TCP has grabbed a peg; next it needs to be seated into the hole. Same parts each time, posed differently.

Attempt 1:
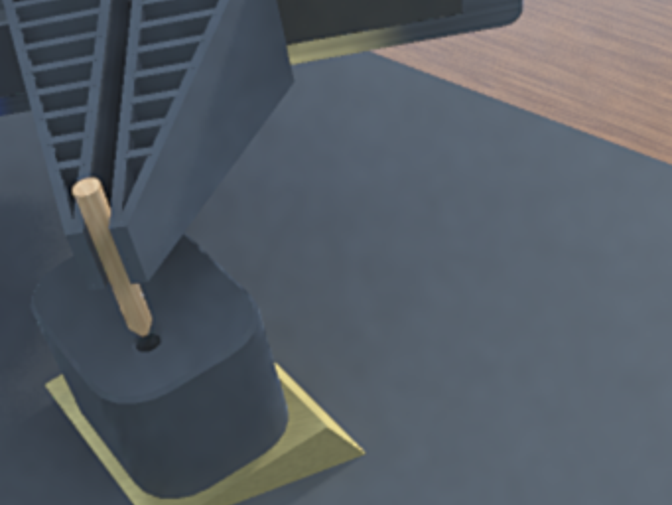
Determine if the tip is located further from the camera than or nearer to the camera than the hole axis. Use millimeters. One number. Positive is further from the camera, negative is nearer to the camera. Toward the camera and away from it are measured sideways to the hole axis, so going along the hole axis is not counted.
0.0

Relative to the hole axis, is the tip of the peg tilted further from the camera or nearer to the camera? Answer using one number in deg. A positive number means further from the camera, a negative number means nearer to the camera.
0
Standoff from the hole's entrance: 2.4 mm

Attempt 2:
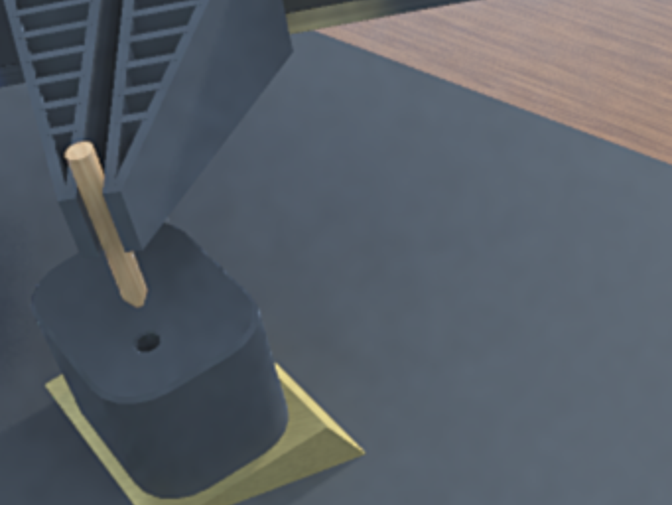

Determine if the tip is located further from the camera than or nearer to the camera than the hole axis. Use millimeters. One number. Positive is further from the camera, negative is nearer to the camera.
-0.4

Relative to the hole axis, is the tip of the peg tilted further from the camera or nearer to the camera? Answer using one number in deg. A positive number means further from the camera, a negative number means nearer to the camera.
0
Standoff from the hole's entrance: 9.6 mm
